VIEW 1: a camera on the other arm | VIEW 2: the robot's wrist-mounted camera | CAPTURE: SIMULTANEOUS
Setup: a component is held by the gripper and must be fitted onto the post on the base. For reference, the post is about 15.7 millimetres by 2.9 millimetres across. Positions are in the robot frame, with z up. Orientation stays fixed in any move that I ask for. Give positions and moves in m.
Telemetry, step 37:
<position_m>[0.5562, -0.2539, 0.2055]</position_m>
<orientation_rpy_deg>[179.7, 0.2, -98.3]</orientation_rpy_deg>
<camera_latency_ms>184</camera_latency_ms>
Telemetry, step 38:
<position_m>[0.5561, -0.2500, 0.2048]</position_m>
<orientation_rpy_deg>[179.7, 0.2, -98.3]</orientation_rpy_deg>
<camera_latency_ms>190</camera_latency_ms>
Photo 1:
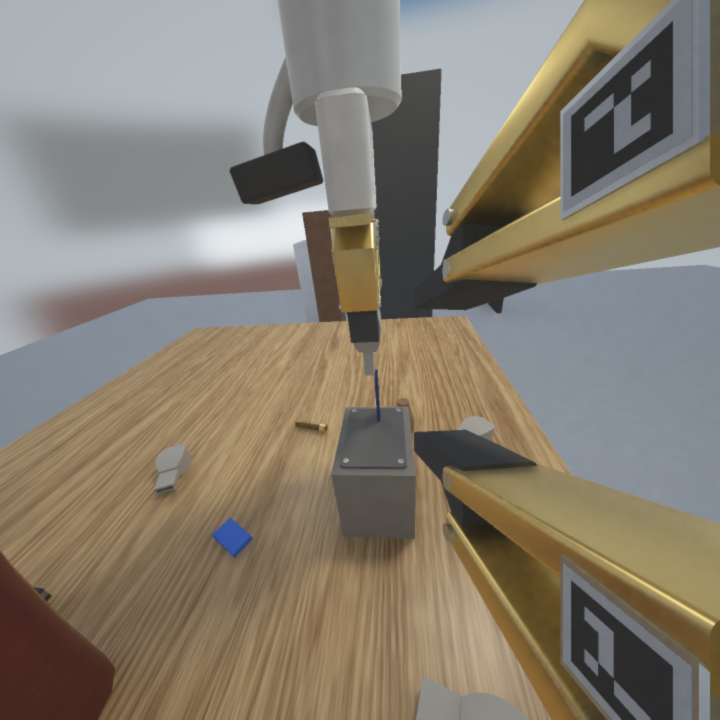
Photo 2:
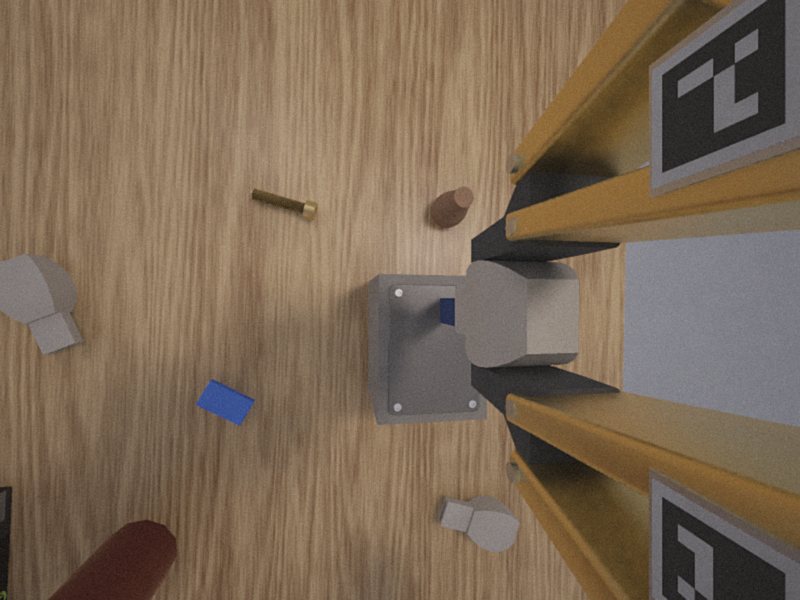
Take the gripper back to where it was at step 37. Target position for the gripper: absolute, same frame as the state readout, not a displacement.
[0.5562, -0.2539, 0.2055]
